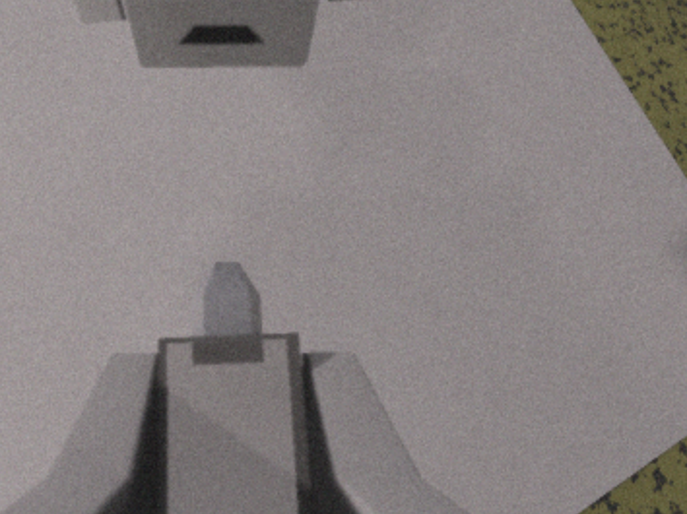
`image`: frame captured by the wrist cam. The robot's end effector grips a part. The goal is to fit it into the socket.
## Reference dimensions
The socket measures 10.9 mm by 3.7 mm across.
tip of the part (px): (224, 262)
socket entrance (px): (221, 35)
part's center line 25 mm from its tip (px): (232, 476)
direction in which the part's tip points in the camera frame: [-0.04, -0.94, 0.35]
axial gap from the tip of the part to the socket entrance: 25.5 mm
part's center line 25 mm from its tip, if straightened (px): (224, 478)
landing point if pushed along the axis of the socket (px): (225, 94)
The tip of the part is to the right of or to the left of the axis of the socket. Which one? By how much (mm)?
right, 0.5 mm
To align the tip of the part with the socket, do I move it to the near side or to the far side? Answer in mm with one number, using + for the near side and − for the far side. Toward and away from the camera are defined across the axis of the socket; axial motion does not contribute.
15.2
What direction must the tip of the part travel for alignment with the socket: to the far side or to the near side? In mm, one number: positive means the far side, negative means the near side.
-15.2
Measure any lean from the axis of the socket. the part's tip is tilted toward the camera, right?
yes
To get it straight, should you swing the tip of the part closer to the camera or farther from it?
farther
